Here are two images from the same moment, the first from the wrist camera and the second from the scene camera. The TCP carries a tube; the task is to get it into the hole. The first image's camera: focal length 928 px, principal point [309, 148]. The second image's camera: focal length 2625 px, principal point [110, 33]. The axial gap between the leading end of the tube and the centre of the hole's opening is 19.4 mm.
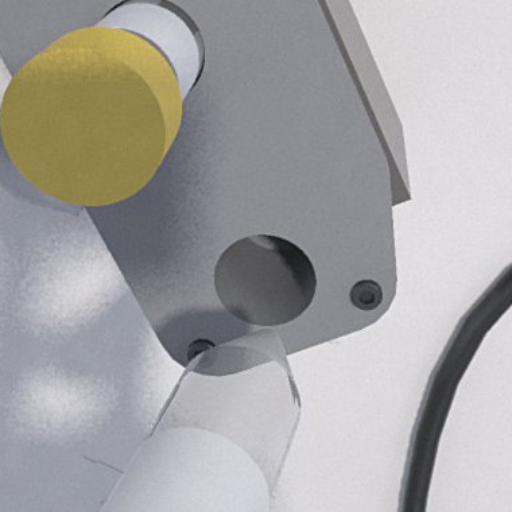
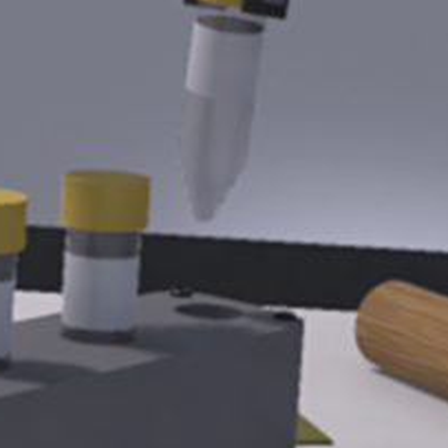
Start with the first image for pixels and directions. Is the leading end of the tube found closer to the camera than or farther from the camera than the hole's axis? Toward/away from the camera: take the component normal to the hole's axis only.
Closer
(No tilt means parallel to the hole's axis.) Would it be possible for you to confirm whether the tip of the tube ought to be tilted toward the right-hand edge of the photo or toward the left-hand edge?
It ought to be tilted toward the left-hand edge.
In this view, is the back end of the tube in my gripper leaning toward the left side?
Yes
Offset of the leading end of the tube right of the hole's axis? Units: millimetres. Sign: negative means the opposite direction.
1.9
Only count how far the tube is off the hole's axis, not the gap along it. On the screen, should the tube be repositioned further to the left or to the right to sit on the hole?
It should be repositioned further to the left.
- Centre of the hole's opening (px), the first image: [265, 281]
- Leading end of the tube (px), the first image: [267, 340]
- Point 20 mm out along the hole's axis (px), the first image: [249, 356]
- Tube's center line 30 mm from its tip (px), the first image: [193, 500]
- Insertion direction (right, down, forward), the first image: [0.05, -0.35, 0.94]
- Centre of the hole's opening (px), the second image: [209, 311]
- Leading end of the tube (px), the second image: [202, 219]
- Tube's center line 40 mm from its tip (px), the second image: [228, 36]
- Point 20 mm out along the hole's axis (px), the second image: [216, 218]
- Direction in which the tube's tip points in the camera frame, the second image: [-0.13, 0.96, 0.24]
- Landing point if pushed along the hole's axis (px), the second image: [196, 309]
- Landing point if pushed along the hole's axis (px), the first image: [280, 270]
